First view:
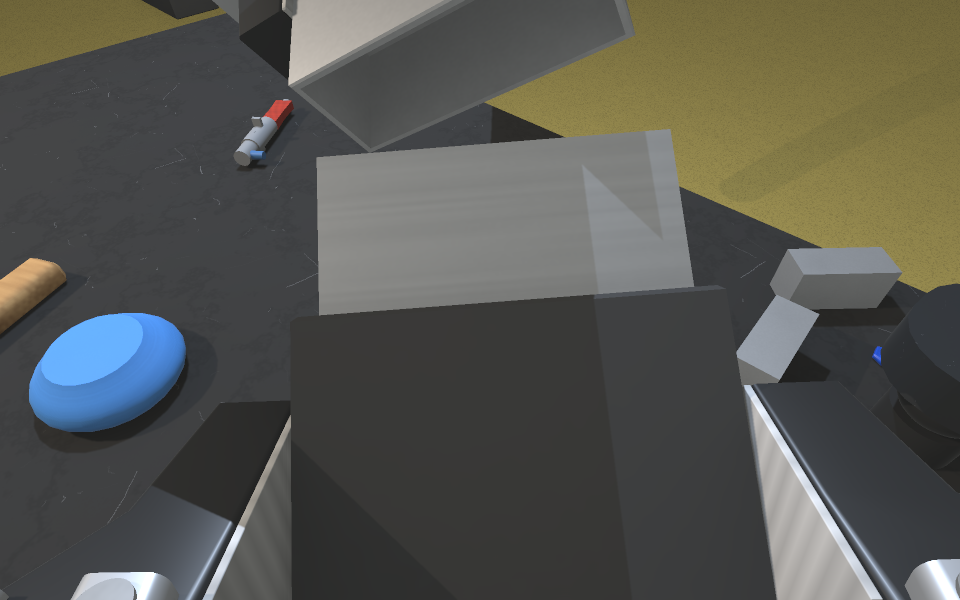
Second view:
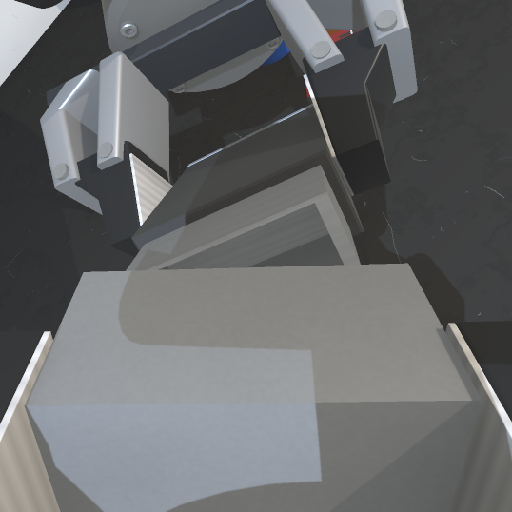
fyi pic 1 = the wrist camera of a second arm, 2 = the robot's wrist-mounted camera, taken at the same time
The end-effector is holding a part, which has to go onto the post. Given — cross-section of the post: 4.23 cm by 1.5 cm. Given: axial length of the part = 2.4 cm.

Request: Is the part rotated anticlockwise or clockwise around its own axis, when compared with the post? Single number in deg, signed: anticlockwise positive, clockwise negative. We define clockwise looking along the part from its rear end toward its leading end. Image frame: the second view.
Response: -25
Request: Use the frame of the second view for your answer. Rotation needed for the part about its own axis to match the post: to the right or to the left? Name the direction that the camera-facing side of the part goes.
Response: left
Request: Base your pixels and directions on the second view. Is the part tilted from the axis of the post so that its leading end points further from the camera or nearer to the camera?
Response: nearer
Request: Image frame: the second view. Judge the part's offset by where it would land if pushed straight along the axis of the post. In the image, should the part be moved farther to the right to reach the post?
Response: No
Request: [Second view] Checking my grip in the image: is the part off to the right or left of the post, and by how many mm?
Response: Right, 3 mm
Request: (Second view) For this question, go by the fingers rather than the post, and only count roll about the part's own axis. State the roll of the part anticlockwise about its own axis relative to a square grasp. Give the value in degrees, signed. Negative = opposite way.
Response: 0
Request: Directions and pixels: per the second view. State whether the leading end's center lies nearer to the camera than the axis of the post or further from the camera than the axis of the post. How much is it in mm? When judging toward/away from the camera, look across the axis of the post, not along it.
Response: 2 mm nearer
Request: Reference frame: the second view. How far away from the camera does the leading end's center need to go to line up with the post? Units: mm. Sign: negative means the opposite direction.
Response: 2
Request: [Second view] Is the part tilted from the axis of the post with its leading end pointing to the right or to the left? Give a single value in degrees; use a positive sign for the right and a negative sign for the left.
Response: -8
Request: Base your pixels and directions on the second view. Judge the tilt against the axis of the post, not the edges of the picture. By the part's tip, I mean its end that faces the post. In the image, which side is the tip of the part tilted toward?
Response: Left
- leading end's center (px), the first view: [458, 62]
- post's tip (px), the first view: [492, 170]
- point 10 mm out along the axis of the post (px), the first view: [487, 101]
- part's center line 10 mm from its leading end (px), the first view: [453, 10]
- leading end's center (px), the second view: [244, 317]
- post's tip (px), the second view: [233, 275]
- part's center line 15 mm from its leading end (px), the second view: [247, 395]
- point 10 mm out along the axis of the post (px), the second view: [227, 301]
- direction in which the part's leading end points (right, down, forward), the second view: [0.03, -0.49, 0.87]
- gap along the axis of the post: 17 mm
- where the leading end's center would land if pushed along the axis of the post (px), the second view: [252, 270]
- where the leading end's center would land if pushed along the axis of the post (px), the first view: [466, 173]
